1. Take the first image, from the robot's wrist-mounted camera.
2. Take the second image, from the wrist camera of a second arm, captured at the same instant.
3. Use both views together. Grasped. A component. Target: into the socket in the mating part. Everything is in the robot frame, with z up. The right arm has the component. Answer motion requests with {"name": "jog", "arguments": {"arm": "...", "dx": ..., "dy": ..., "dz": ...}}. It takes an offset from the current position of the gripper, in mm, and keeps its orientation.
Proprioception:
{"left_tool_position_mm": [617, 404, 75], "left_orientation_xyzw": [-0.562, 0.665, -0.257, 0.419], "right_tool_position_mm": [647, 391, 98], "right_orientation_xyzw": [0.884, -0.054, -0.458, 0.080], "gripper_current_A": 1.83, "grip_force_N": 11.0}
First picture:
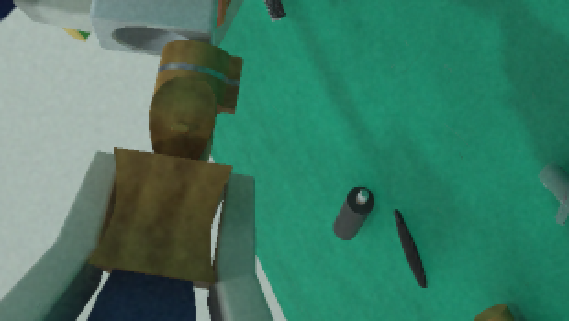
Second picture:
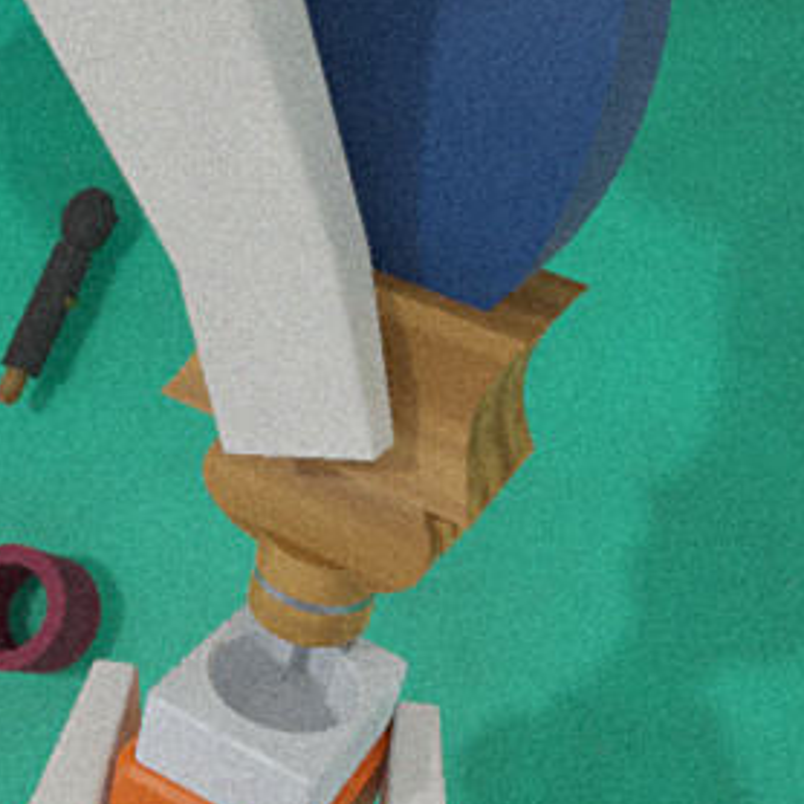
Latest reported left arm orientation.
[-0.562, 0.665, -0.257, 0.419]
